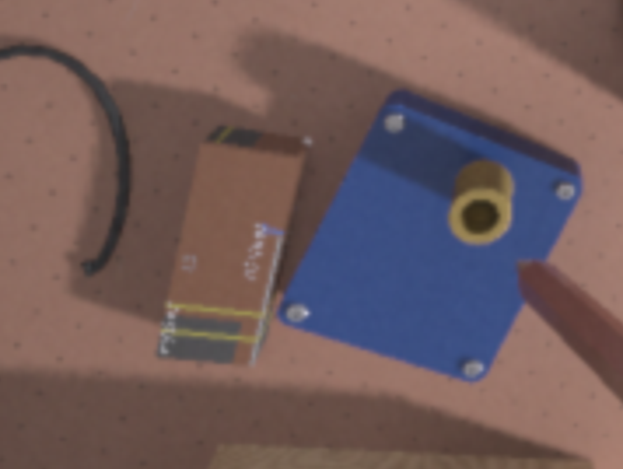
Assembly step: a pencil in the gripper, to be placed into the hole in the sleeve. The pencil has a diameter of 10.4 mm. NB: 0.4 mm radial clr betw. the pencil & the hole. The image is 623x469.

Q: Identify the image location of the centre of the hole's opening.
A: (479, 216)
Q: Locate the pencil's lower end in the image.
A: (518, 262)
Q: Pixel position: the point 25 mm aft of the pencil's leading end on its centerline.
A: (546, 288)
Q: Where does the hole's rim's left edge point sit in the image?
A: (459, 216)
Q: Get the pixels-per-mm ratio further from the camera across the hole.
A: 3.2
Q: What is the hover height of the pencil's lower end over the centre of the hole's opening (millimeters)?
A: 32.3
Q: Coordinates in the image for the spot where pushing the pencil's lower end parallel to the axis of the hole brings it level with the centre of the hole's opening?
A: (519, 209)
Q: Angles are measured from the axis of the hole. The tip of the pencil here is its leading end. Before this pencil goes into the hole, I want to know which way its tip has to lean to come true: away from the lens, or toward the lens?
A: Toward the lens
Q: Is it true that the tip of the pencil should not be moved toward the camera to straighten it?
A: No
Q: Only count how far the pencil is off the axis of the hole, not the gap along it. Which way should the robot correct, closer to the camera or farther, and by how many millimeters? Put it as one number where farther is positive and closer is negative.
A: +2.1 mm
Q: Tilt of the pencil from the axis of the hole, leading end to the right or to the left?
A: Left
